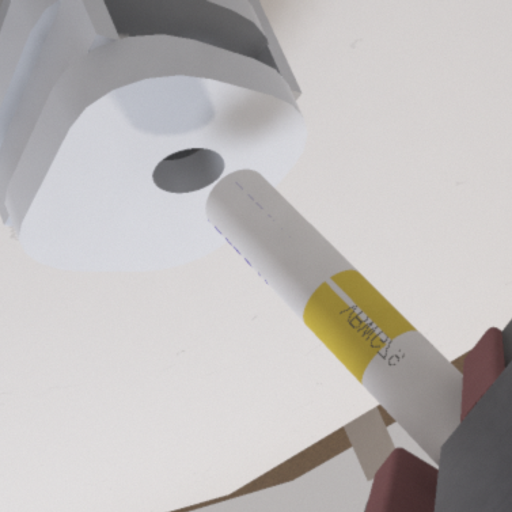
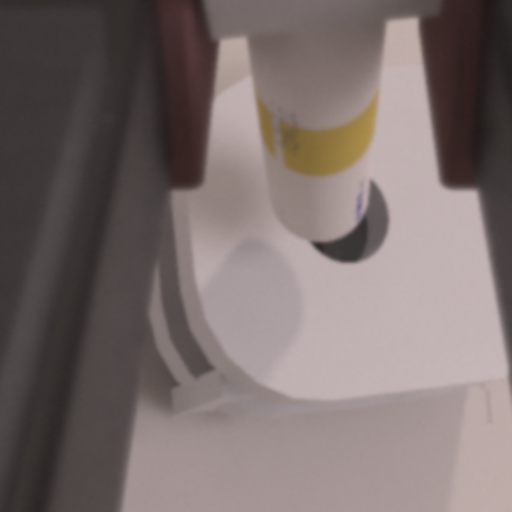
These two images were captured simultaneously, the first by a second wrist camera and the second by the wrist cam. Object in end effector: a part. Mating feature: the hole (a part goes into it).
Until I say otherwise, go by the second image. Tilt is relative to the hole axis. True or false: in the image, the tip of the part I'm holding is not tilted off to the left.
True
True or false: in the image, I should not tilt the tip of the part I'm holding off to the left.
False
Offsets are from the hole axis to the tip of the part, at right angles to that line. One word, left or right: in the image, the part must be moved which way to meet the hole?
right
